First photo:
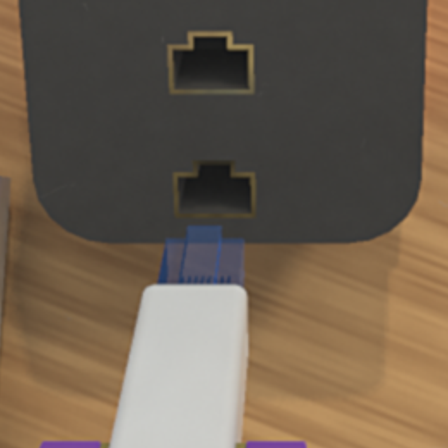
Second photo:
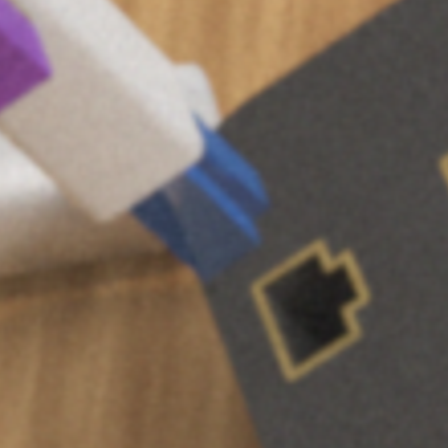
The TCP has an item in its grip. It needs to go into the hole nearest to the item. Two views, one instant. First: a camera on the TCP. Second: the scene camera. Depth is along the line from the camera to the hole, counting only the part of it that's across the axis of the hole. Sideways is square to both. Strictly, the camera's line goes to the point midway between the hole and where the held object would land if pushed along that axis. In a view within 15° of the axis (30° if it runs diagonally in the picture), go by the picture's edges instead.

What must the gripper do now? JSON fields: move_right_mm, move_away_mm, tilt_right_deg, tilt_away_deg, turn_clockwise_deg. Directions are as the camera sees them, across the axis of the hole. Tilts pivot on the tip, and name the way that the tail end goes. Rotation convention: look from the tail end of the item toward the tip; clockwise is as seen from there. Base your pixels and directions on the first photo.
{"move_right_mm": 0.0, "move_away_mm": 0.0, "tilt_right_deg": 0, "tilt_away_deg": 0, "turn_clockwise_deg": 0}
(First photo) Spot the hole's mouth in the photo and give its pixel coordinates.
[214, 195]
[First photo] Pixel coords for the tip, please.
[205, 256]
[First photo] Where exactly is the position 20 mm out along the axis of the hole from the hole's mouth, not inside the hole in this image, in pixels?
[204, 268]
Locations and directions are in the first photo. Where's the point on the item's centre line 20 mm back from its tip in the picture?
[192, 345]
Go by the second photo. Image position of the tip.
[217, 223]
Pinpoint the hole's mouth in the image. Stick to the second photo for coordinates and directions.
[305, 310]
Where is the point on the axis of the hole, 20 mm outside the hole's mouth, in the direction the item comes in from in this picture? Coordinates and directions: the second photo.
[200, 207]
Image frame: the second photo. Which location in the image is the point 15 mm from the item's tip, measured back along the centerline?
[134, 143]
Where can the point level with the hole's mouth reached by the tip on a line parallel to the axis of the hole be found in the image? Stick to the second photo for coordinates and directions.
[305, 310]
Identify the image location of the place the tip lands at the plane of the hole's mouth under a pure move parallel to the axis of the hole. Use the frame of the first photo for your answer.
[214, 195]
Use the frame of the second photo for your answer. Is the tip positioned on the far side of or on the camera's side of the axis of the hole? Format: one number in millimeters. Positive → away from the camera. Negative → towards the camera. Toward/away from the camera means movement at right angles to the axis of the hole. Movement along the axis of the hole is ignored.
0.0
